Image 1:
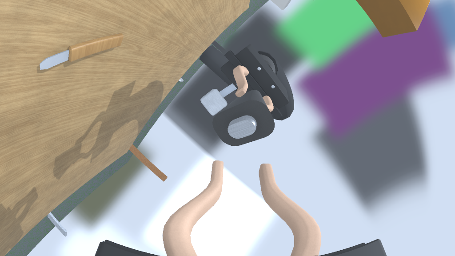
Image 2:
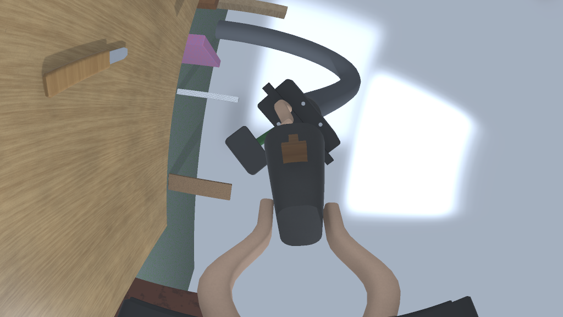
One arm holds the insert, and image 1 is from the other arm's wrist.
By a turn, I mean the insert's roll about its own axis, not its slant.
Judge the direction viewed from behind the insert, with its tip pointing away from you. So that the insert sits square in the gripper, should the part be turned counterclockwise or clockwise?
clockwise
